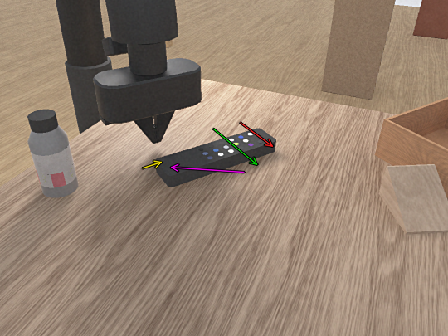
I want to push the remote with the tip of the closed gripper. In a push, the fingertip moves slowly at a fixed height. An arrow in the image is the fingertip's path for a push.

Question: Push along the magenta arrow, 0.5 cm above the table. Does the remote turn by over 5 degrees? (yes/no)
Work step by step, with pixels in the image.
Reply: The push goes from (244, 172) to (171, 167).
In the image, it goes mostly left.
The center of mass is at (218, 155).
The push's line passes below the center of mass.
Pushing left, below the center of mass, turns it clockwise.
Answer: yes
